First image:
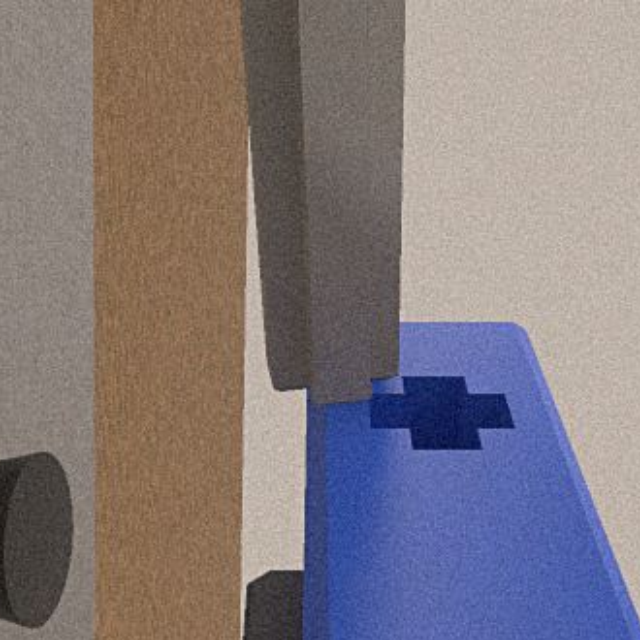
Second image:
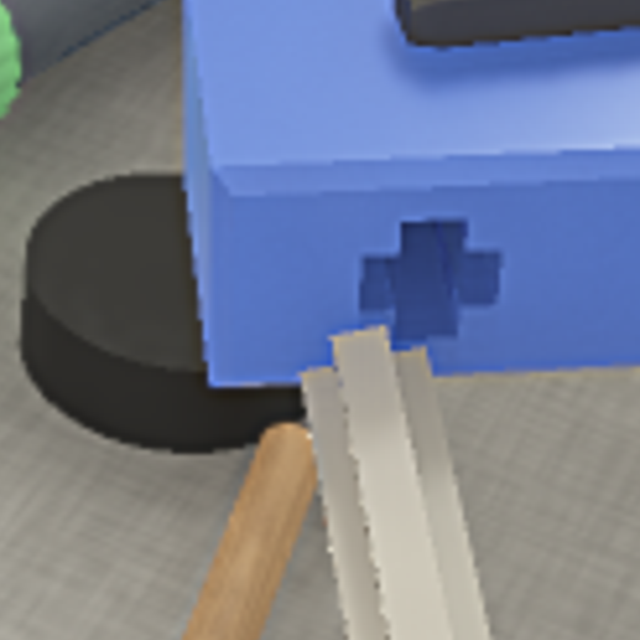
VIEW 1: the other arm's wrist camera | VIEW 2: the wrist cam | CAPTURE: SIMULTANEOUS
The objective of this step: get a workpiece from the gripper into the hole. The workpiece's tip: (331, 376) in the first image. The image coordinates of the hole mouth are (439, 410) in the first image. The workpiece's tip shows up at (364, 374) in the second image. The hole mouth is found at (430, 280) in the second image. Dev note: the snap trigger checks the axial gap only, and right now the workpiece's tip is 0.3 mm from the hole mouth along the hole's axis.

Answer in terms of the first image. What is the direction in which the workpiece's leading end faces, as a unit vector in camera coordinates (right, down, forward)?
[0.03, 0.80, 0.60]
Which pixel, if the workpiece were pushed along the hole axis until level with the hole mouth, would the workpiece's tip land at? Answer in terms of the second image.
(363, 371)
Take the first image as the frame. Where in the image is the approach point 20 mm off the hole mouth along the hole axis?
(467, 92)
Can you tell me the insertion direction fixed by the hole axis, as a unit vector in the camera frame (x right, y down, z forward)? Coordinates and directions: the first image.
[0.00, 0.82, 0.58]
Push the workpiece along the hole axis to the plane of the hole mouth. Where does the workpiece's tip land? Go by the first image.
(331, 380)
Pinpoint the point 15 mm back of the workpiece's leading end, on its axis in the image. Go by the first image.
(325, 159)
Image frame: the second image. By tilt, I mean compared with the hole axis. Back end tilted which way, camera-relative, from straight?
Away from the camera.
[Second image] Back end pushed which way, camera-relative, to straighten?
Toward the camera.
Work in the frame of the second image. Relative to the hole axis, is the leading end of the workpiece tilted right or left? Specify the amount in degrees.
left, 0.8 degrees
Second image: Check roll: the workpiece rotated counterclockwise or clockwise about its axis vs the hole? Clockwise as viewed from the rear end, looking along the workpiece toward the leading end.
counterclockwise
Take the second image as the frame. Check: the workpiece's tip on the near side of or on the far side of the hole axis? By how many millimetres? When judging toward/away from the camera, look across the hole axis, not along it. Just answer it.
far side, 6.0 mm
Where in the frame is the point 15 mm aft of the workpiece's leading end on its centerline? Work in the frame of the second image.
(394, 525)
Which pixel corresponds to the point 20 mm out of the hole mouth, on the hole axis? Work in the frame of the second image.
(470, 476)
